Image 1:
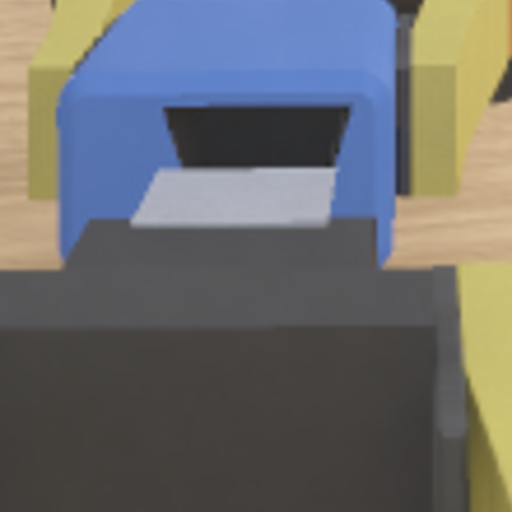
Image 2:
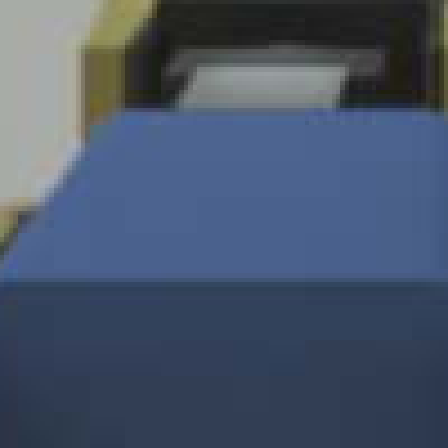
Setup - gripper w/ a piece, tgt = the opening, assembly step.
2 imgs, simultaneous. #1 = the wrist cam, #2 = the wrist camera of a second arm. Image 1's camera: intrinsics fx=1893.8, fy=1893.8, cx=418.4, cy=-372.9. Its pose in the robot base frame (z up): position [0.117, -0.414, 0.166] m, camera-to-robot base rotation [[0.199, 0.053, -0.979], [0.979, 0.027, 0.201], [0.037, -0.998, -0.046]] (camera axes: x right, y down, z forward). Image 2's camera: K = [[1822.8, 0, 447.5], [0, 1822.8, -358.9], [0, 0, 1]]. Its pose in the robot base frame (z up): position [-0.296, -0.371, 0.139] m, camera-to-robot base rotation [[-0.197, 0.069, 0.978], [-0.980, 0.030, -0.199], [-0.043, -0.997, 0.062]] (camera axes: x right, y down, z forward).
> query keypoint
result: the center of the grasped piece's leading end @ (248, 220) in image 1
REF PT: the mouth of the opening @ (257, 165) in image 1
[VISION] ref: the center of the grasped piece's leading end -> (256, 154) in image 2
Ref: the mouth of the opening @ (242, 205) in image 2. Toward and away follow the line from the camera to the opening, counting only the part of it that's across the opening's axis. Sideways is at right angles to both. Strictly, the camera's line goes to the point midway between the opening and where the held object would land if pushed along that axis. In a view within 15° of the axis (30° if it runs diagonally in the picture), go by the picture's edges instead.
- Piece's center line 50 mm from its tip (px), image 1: (190, 411)
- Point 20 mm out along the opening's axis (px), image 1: (242, 216)
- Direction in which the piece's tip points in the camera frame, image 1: [0.00, 0.01, 1.00]
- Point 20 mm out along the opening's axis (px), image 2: (261, 152)
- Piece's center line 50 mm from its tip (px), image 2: (293, 58)
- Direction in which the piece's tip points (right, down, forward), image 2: [0.00, 0.00, -1.00]
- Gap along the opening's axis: 20 mm
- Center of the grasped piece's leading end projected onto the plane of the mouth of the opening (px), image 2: (236, 208)
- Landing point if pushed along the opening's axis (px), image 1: (263, 168)
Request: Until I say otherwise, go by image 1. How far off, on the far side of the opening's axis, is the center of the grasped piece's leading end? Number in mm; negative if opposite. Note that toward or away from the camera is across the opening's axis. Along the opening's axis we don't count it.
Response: 0
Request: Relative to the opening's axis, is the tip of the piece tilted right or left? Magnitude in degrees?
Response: 0°
